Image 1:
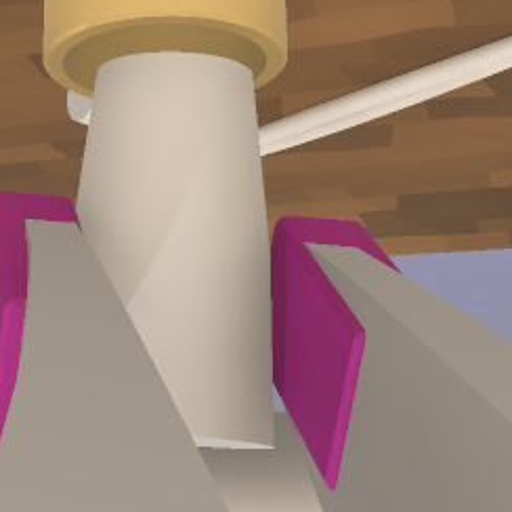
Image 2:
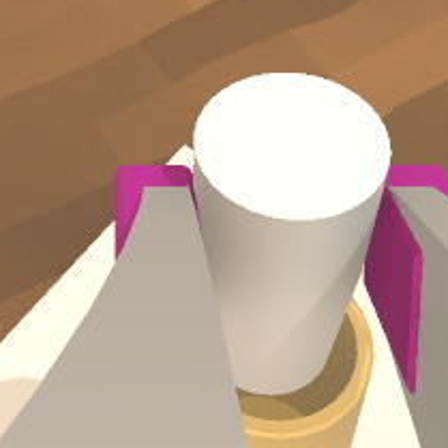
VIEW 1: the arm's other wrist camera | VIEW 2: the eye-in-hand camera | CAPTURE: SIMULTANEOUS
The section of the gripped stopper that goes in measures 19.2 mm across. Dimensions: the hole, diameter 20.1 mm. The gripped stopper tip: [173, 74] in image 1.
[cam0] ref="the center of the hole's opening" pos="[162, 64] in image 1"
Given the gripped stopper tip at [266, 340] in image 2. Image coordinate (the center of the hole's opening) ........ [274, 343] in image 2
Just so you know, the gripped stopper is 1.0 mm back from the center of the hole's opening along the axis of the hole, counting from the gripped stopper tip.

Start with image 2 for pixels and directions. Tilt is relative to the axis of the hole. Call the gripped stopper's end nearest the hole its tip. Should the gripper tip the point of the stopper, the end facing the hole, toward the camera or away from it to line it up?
Away from it
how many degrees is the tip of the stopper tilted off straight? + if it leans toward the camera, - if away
+7°
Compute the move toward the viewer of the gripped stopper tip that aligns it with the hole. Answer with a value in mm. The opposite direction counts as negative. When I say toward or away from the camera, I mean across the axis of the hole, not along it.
0
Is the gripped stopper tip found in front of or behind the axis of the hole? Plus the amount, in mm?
0 mm
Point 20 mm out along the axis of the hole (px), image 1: [164, 255]
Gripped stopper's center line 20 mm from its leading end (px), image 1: [167, 270]
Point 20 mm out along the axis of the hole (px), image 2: [287, 259]
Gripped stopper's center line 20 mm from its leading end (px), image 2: [279, 238]
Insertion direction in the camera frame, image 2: [0.01, 0.60, 0.80]
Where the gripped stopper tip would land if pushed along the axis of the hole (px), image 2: [265, 344]
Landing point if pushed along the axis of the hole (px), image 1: [173, 65]
